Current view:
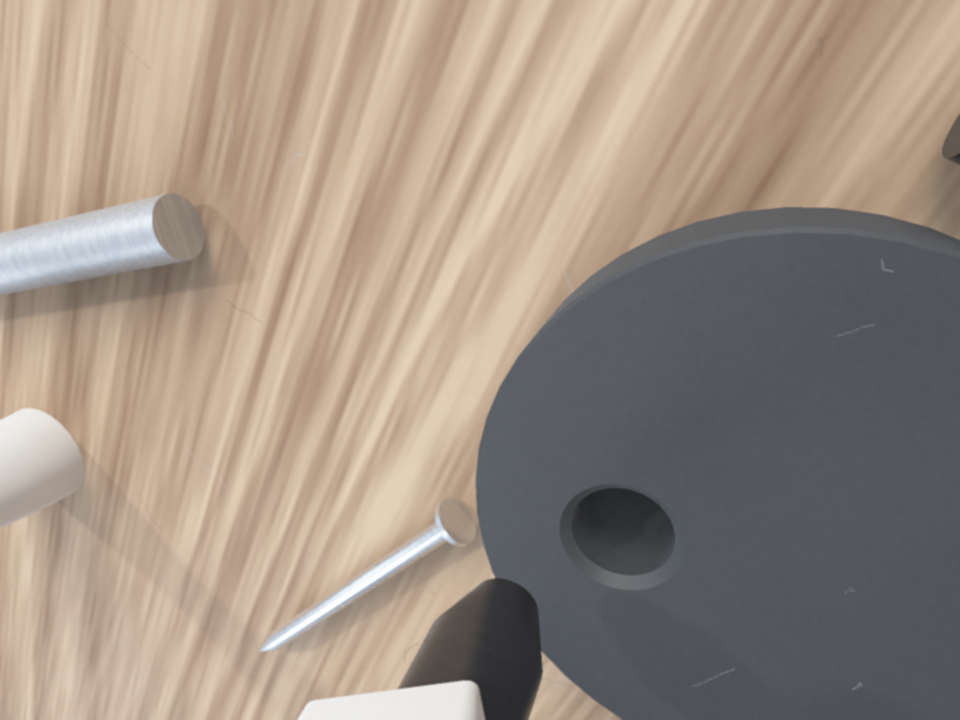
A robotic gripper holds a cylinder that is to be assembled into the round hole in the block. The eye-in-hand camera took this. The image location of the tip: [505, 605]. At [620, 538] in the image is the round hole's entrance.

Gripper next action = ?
Move the cylinder 11 mm right and 5 mm towards the camera. Then slide it straight in.
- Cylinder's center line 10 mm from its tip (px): [479, 666]
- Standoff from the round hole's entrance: 15 mm
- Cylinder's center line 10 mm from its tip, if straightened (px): [479, 664]
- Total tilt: 1.8 deg
